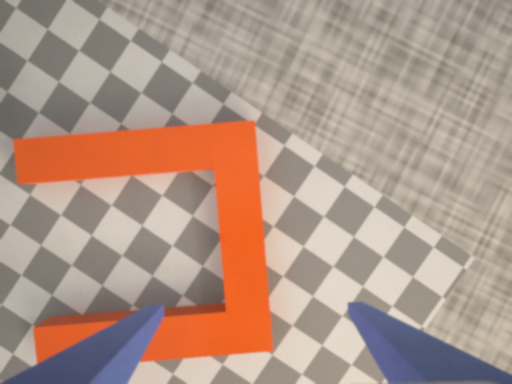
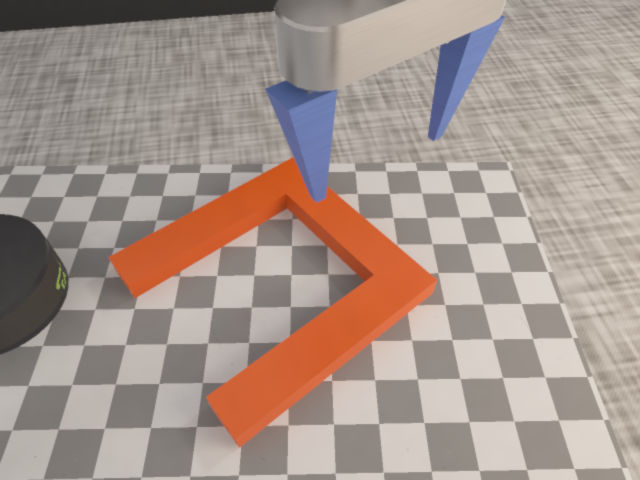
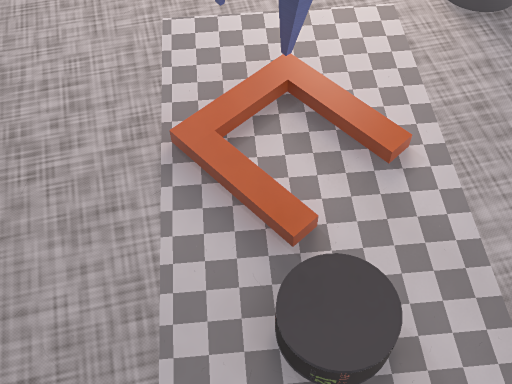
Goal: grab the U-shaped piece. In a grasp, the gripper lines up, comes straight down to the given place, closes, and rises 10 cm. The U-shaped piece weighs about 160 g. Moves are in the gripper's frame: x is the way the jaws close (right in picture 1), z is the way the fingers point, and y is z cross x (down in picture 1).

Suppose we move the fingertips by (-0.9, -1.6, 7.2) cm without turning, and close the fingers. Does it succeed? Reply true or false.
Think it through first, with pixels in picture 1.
Open fingertips: (180, 243) and (303, 241)
Their height above the table: 0.7 cm
Way in: clear.
The fingers overlap it by 0.9 cm from their tips.
Width at the pads: 2.8 cm
Once gripped, the pads press on it head-on.
Weight: about 160 g
Center of mass: (170, 242), 4.8 cm horizontally from the middle of where it's gripped
The pads can hold that.
Answer: true

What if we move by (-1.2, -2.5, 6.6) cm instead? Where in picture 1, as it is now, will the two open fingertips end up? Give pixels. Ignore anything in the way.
(172, 232) and (298, 230)

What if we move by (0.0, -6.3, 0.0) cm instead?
(160, 169) and (346, 167)

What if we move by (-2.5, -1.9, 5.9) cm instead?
(149, 243) and (279, 241)
